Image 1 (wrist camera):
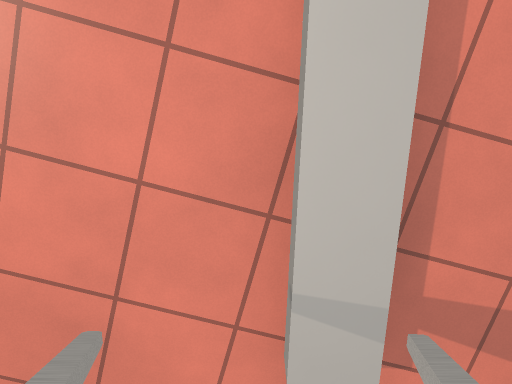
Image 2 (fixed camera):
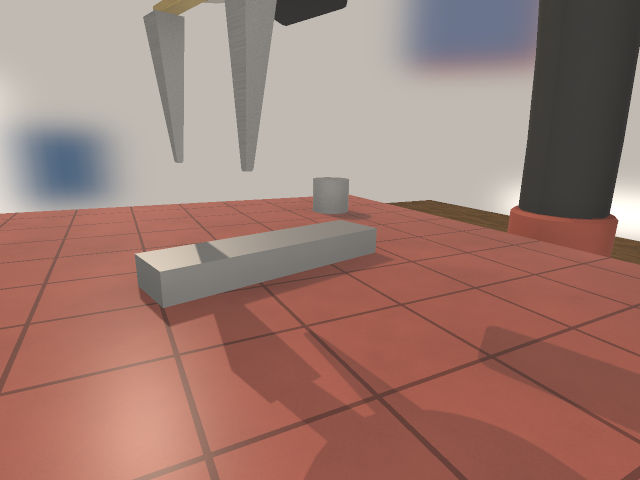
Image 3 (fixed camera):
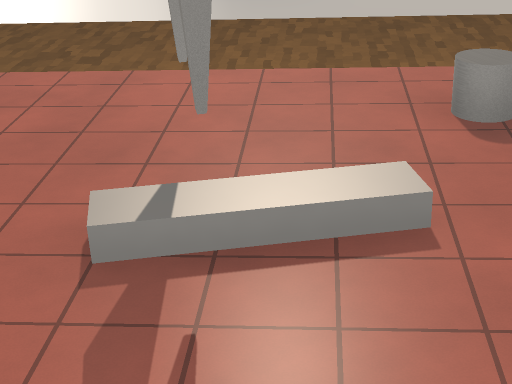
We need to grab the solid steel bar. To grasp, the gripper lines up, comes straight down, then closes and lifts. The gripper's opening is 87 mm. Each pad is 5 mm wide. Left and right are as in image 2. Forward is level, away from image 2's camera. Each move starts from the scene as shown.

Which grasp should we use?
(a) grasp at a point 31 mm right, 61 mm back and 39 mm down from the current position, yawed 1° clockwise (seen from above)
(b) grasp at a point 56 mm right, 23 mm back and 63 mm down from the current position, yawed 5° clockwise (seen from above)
(b)

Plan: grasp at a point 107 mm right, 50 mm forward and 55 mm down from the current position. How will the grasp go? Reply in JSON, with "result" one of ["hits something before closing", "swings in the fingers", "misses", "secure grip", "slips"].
{"result": "misses"}

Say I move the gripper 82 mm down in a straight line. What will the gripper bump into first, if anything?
The solid steel bar

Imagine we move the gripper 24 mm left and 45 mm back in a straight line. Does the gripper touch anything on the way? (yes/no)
no

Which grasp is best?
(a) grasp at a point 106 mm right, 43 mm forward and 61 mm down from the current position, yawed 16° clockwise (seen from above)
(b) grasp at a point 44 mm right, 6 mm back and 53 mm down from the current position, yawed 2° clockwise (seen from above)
(b)
